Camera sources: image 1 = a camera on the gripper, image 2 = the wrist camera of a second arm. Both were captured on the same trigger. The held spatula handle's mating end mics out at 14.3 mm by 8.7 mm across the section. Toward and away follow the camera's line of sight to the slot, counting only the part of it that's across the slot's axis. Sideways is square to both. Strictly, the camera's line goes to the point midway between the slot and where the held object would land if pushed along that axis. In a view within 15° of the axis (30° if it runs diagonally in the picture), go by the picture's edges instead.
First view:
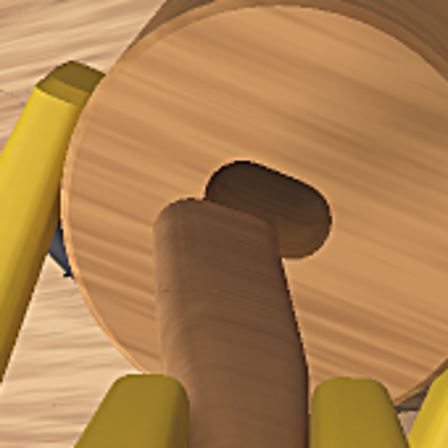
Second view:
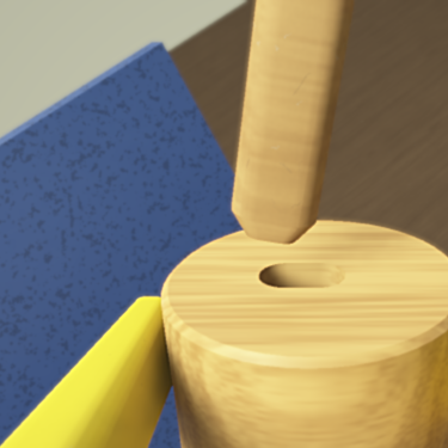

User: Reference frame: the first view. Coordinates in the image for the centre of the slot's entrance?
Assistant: (267, 210)
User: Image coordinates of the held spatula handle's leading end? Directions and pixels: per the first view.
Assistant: (213, 231)
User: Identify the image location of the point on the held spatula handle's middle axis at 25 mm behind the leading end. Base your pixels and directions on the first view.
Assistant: (226, 315)
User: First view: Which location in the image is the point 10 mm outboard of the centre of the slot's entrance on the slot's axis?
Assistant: (258, 238)
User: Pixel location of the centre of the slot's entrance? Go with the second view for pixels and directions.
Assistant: (302, 275)
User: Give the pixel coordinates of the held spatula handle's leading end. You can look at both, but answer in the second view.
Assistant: (271, 236)
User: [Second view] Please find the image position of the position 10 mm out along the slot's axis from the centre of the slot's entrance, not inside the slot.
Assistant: (300, 222)
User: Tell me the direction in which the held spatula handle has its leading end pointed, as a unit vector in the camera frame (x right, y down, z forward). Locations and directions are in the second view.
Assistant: [-0.18, 0.87, 0.46]
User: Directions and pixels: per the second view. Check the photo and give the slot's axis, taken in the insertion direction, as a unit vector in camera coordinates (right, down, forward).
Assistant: [0.00, 0.86, 0.51]
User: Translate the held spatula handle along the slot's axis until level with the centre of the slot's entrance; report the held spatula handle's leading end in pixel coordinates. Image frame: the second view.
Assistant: (273, 279)
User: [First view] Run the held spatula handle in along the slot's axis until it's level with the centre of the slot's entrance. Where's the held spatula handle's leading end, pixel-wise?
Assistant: (223, 208)
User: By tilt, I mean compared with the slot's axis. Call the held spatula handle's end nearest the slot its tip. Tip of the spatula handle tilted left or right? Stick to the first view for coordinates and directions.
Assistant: Left
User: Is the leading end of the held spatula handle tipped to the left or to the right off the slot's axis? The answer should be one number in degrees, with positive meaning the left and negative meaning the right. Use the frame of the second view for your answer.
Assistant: +10.6
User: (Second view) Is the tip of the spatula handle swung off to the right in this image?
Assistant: No.
